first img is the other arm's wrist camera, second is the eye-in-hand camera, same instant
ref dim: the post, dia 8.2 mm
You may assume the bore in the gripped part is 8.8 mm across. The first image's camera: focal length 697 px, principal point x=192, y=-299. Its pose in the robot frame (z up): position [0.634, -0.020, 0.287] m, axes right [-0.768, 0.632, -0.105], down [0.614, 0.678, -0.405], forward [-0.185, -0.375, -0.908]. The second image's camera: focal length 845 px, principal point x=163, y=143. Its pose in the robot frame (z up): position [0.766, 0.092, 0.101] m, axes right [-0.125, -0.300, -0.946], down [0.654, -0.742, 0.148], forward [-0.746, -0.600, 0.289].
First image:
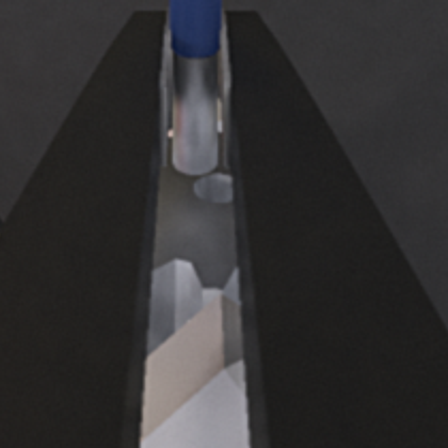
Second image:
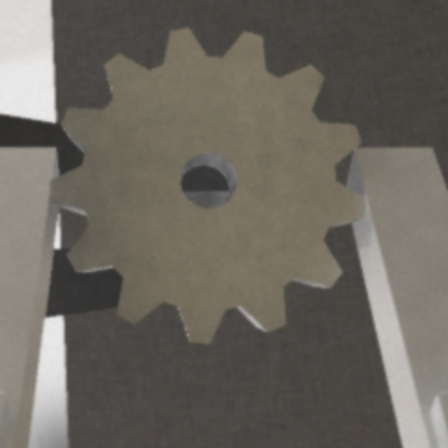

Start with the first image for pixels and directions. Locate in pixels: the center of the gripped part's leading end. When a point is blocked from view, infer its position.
x=217, y=188

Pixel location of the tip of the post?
x=195, y=160

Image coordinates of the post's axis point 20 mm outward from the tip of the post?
x=195, y=274

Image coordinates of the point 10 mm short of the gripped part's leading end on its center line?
x=217, y=247

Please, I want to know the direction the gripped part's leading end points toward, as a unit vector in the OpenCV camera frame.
[0.01, -0.99, 0.10]

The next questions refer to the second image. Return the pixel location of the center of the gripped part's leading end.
x=203, y=190

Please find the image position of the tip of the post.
x=209, y=215

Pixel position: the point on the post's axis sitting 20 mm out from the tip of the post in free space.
x=223, y=205

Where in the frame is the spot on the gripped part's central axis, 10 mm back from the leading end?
x=206, y=184

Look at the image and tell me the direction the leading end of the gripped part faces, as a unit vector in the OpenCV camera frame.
[0.00, 0.16, 0.99]

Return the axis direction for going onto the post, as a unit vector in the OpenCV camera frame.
[-0.06, 0.16, 0.99]

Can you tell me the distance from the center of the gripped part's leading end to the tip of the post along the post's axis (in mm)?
4

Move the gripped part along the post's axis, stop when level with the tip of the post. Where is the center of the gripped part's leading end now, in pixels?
x=201, y=192

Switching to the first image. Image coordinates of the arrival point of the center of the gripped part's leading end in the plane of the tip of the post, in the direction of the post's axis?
x=217, y=165

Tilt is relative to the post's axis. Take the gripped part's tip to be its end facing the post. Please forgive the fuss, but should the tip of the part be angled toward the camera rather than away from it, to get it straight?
Yes

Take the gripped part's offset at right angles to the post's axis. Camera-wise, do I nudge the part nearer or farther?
farther

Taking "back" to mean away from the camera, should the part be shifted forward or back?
back

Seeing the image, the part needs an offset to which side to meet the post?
The left

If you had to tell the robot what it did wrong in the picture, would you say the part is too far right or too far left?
I'd say it's too far right.
